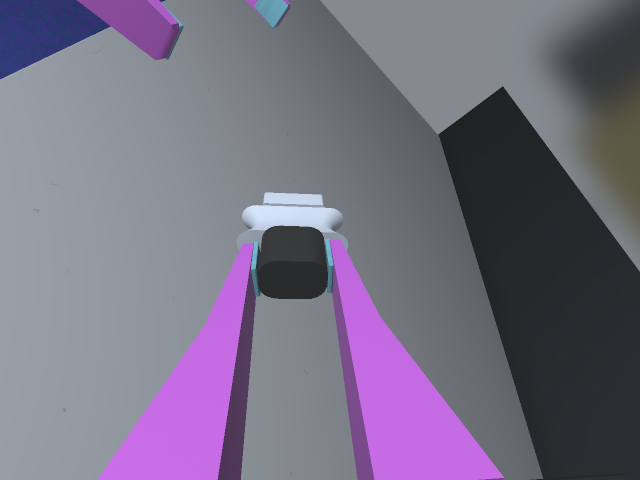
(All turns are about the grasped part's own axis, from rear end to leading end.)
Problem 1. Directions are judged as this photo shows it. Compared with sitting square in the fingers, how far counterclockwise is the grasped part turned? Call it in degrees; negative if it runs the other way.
-4

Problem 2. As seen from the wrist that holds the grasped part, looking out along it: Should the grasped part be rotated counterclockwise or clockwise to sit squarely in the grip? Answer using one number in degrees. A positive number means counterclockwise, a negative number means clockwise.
4
